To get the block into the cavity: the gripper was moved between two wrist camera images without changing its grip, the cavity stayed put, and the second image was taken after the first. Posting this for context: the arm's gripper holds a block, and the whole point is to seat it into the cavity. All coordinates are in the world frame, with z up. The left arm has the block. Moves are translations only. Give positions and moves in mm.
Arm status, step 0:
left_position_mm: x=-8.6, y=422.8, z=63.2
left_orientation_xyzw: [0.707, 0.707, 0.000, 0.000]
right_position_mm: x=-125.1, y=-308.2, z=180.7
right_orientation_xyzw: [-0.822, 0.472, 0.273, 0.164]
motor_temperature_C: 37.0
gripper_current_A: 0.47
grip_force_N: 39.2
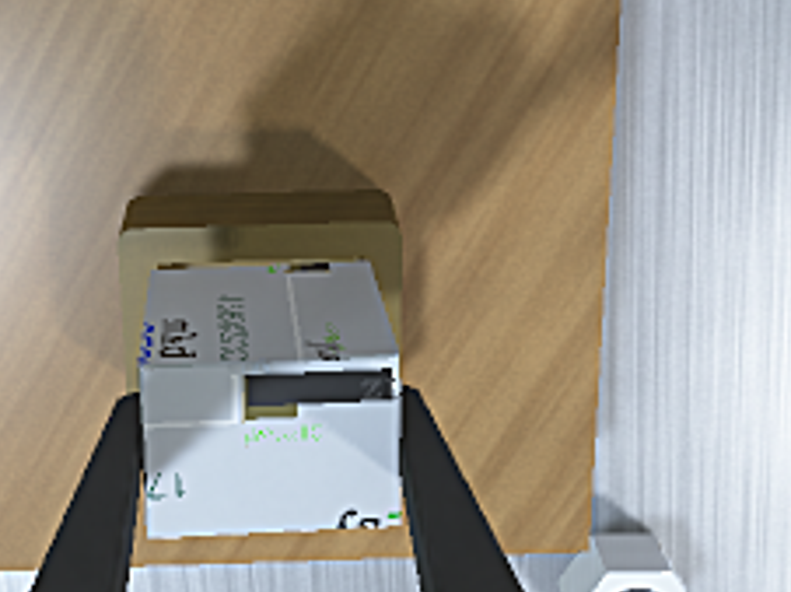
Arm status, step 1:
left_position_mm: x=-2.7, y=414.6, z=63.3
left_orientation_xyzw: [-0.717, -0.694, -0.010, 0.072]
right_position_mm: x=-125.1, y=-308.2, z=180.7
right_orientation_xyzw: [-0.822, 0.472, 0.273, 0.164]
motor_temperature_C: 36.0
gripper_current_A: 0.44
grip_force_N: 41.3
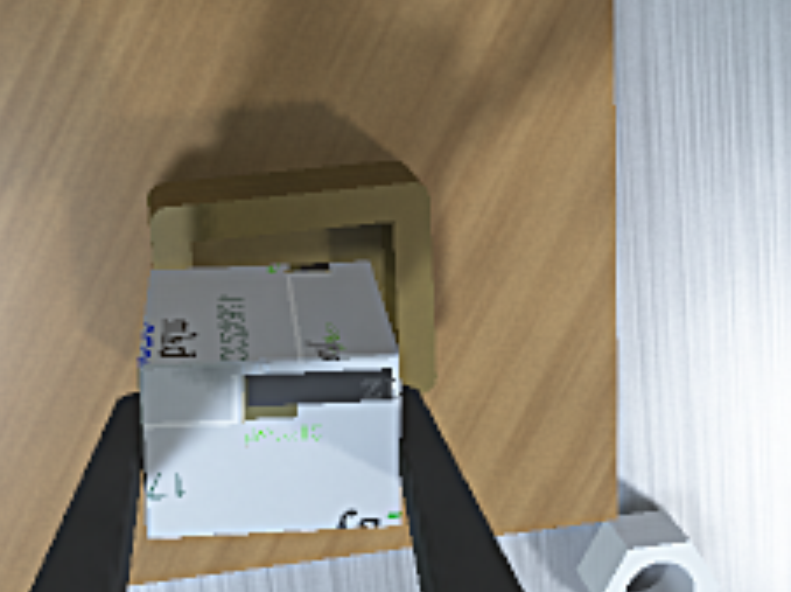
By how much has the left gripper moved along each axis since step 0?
x=5.9, y=-8.2, z=0.1
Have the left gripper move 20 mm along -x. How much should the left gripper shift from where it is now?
x=-20.0, y=0.0, z=0.0
